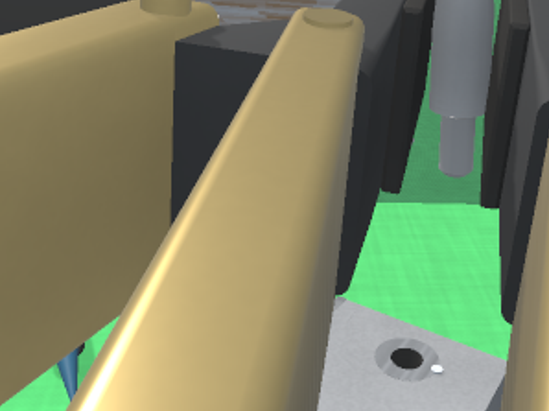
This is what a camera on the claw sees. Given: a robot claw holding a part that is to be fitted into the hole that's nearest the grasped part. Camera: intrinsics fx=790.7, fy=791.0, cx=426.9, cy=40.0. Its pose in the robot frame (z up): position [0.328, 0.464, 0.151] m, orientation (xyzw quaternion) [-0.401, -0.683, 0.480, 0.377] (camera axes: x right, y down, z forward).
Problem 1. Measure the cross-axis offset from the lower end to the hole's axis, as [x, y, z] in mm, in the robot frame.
[-0.2, -3.7, 0.0]
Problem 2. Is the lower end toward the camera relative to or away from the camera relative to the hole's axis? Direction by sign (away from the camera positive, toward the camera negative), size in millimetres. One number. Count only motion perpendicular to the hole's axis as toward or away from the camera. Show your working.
Lower end at (455, 172), hole at (407, 358)
Gap along the axis ≈ 36.6 mm
Pushed straight in, it lands at (426, 366)
Its miss has a component of 5.0 px toward the camera
Scale that way ≈ 3.73 px/mm
Offset = 5.0 / 3.73 = 1.3 mm
Answer: -1.3
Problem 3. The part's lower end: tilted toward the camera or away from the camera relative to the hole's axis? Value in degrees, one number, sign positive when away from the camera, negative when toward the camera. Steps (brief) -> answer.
If it were straight, the part would be seen about 66° from end-on
It's seen about 67° from end-on
Its top leans 67 - 66 = 1° away from the camera, so its lower end points toward the camera
Answer: -1
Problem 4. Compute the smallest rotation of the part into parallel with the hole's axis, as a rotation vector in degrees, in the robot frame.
[-5, -1, 0]
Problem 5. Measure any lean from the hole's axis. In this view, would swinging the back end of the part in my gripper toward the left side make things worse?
Yes
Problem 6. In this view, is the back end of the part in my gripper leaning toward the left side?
Yes
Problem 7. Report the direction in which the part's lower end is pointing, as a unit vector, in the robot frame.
[-0.02, 0.09, -1.00]
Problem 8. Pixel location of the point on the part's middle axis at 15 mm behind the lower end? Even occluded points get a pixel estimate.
(460, 83)
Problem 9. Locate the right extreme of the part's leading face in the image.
(467, 173)
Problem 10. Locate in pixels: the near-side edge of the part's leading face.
(455, 177)
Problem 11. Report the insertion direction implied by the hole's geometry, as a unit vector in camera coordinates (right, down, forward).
[-0.13, 0.96, 0.26]
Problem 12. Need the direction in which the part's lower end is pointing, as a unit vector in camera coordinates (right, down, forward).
[-0.04, 0.97, 0.24]
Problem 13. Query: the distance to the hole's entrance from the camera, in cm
14.9 cm
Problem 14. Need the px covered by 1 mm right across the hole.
5.7
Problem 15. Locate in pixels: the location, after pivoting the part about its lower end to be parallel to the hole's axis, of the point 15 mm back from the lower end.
(469, 84)
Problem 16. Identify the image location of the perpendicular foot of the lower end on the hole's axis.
(434, 166)
